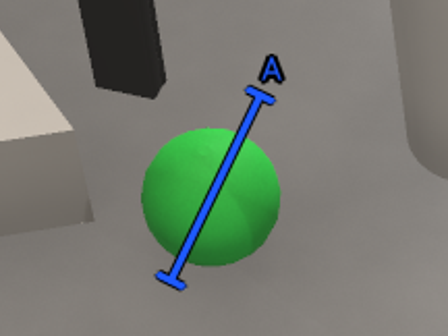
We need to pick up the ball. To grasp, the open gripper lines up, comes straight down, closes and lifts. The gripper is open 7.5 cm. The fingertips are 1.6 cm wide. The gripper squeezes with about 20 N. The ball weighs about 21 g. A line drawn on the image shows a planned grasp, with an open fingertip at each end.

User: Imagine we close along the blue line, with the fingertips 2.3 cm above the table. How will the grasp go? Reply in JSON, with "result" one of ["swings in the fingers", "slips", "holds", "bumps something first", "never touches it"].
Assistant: {"result": "holds"}
